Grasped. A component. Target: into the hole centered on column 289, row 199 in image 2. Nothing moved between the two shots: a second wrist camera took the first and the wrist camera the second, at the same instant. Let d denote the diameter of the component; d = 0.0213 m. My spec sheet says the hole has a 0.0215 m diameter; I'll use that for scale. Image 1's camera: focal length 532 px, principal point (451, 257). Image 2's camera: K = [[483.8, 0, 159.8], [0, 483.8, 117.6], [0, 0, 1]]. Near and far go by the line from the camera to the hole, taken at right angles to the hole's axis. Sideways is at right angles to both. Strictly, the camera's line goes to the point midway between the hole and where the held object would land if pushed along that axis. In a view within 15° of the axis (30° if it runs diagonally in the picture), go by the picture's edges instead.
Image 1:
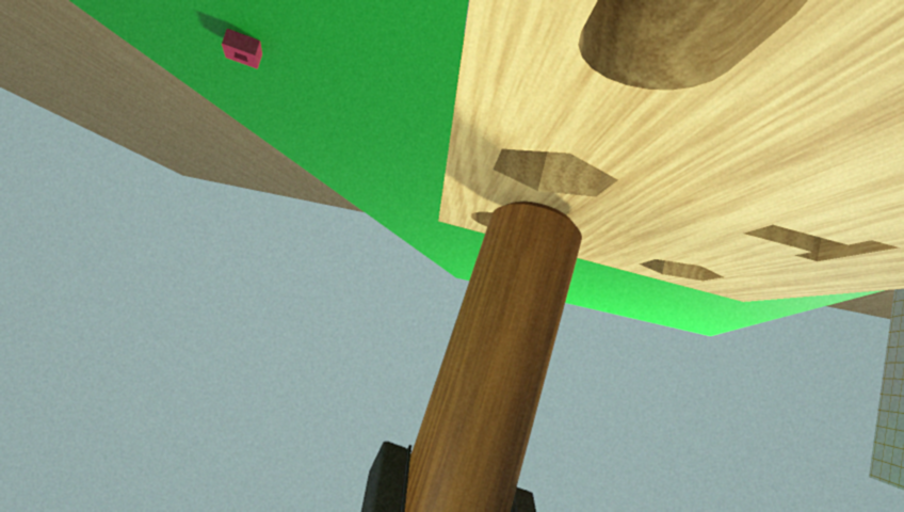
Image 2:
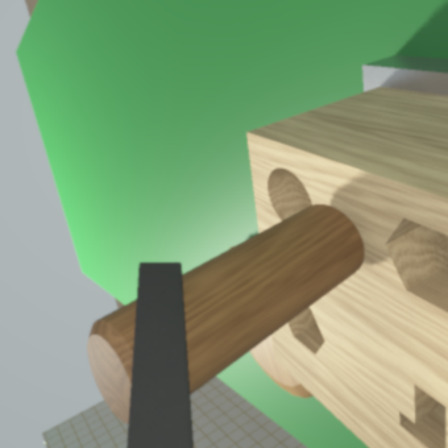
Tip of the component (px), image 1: (537, 221)
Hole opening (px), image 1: (509, 225)
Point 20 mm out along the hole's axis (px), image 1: (491, 297)
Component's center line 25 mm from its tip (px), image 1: (507, 322)
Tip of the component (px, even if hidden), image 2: (333, 237)
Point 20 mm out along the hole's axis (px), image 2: (238, 221)
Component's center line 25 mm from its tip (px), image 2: (277, 272)
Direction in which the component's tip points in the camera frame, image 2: [0.78, -0.22, 0.59]
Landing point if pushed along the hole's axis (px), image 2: (338, 234)
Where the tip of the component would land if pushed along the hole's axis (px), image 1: (539, 212)

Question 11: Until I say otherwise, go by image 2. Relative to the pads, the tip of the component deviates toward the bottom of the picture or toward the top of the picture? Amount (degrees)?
0°

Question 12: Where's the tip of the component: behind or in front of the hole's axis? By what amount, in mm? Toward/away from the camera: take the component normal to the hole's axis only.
14.0 mm in front

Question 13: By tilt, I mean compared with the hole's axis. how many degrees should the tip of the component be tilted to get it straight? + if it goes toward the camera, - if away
+12°

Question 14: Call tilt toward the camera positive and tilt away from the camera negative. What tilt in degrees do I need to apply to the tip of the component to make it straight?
+12°

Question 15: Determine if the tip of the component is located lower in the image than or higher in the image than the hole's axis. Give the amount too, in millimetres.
15.2 mm lower

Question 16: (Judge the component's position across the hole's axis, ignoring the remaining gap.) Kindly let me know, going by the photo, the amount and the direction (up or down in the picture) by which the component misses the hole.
Down, 15.2 mm

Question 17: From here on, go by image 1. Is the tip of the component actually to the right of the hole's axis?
Yes

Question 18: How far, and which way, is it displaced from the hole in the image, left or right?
6.6 mm right

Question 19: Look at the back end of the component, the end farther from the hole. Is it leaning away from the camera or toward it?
Toward it
